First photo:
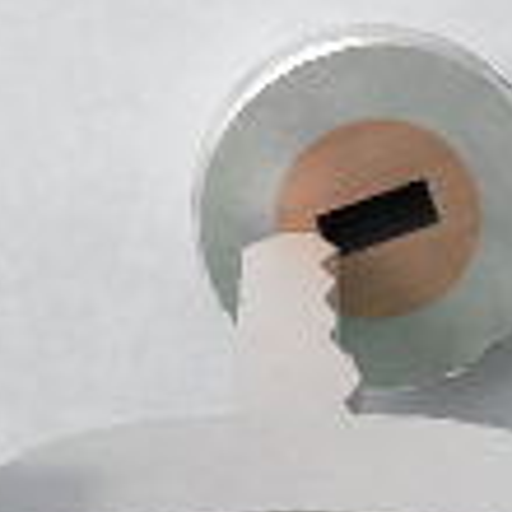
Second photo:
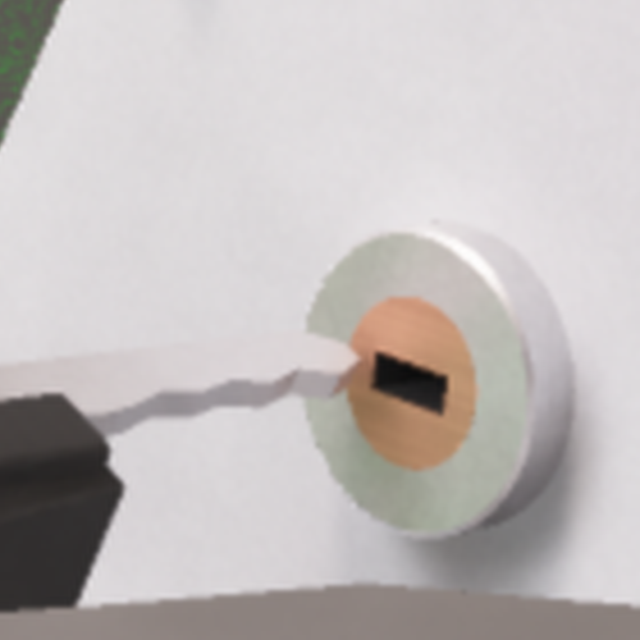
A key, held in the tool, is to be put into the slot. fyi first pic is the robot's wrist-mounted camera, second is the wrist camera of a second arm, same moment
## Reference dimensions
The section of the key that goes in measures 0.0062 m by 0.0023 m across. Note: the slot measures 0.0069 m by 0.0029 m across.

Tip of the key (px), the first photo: [297, 252]
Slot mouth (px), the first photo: [377, 219]
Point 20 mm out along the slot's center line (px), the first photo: [410, 318]
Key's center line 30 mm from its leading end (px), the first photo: [297, 435]
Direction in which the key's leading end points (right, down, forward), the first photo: [0.00, -0.22, 0.98]
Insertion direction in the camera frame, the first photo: [-0.05, -0.20, 0.98]
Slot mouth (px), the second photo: [410, 382]
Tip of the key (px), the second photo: [346, 364]
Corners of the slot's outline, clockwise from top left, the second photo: [376, 349], [449, 376], [444, 416], [371, 389]
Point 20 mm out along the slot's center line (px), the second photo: [208, 417]
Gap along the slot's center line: 1 mm
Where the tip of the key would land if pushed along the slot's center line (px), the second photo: [357, 362]
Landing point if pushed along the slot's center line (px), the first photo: [296, 246]
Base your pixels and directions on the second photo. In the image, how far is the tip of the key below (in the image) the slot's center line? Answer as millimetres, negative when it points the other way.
-2
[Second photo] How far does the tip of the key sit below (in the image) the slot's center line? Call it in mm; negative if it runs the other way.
-2
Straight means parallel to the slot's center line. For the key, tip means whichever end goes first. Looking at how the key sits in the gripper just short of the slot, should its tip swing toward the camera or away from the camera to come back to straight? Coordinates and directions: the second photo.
Its tip should swing 3° away from the camera.
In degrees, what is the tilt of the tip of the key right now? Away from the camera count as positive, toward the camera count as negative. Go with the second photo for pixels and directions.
-3°
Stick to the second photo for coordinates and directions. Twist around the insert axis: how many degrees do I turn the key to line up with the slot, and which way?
19°, counterclockwise
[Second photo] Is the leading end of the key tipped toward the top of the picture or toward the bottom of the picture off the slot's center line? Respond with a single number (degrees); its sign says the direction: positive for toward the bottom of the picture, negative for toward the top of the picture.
1
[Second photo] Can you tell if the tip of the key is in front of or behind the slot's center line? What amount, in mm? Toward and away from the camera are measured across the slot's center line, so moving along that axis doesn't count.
Behind, 5 mm
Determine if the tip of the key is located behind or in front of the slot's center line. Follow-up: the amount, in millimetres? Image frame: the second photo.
Behind, 5 mm
